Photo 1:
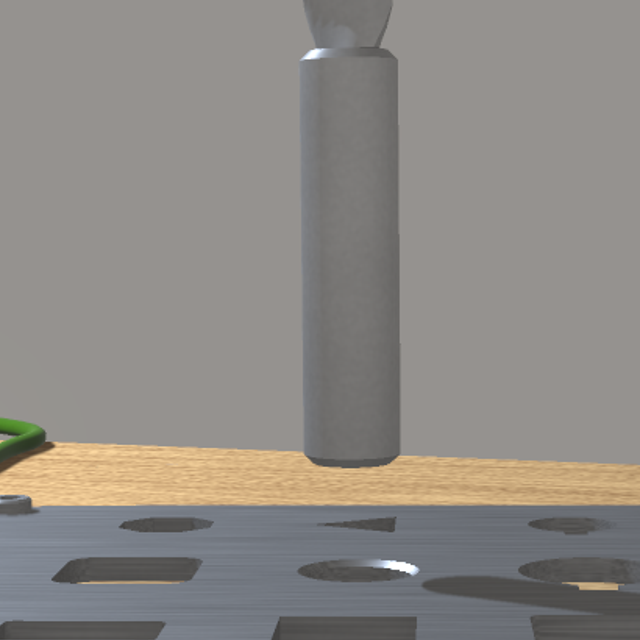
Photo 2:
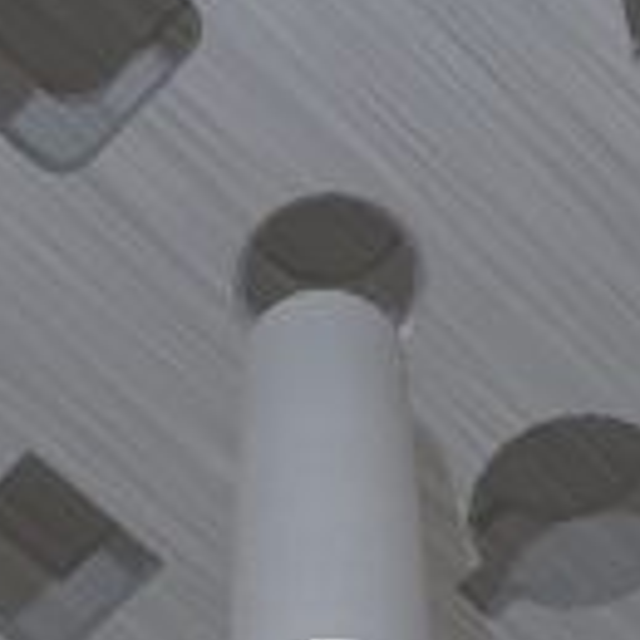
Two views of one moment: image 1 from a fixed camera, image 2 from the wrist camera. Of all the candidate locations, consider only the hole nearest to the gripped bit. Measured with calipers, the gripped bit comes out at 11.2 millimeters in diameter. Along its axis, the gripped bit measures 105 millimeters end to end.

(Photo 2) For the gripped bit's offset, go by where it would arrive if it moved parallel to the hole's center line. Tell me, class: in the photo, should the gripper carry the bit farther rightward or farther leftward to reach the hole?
It should carry it farther rightward.

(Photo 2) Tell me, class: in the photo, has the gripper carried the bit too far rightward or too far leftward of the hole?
It has carried it too far leftward.
